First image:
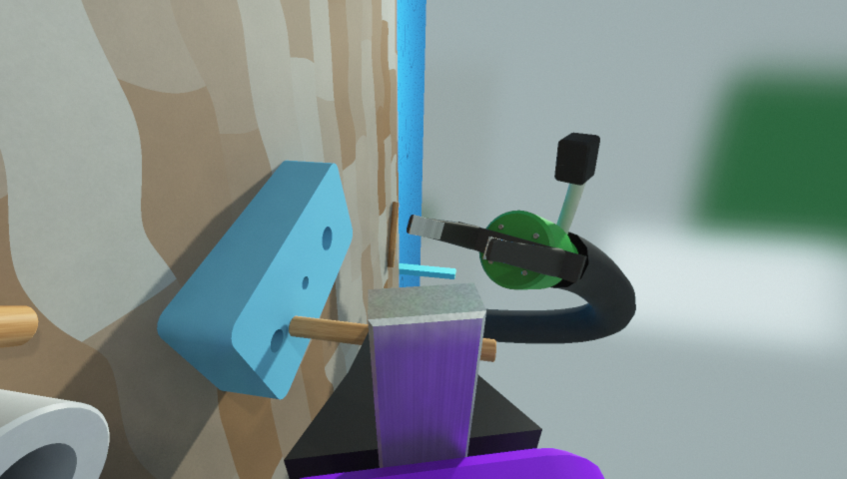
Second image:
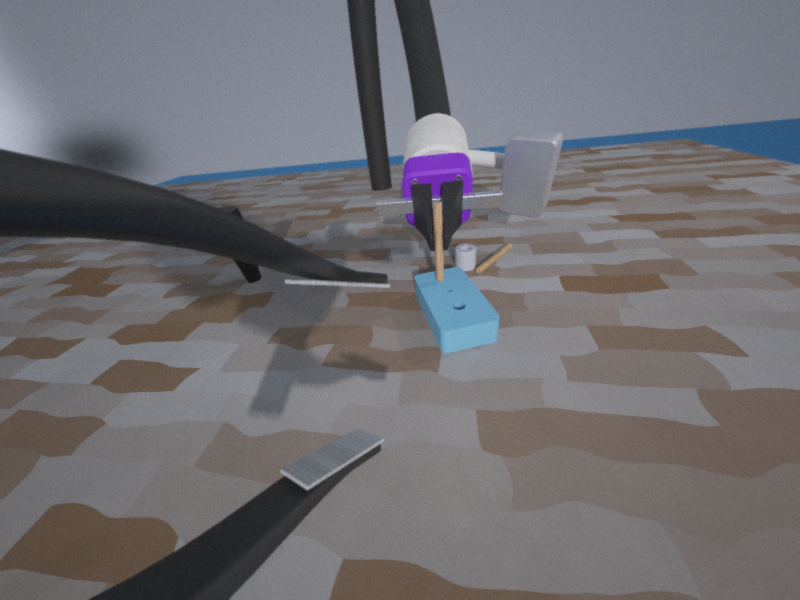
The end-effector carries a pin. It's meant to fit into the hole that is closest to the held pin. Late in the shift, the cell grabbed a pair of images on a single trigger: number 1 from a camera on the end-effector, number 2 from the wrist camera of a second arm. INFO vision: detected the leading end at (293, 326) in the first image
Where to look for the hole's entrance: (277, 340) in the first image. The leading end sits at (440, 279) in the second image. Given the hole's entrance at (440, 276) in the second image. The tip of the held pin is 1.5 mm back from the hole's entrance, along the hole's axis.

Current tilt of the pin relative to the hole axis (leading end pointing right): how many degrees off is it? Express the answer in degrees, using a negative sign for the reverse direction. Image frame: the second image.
0

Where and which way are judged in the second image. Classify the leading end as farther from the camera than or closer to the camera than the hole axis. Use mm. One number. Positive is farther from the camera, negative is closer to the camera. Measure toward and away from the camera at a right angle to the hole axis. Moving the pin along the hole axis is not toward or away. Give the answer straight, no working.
-6.8

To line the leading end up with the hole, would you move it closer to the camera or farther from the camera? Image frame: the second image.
farther
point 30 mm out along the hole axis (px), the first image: (376, 353)
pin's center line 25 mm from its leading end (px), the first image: (371, 335)
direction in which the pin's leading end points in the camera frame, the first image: [-0.99, -0.08, 0.12]
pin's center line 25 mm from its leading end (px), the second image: (439, 251)
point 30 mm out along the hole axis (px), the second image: (439, 243)
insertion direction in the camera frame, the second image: [0.11, 0.82, 0.57]
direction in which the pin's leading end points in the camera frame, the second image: [0.11, 0.82, 0.57]
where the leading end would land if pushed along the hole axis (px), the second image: (440, 281)
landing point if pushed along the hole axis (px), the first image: (288, 325)

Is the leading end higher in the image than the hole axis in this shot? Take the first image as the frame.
yes

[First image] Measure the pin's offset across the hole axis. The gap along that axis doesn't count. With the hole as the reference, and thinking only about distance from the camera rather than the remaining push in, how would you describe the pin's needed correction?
Closer to the camera

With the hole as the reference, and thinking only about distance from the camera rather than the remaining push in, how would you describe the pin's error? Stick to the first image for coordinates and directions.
Further from the camera than the target
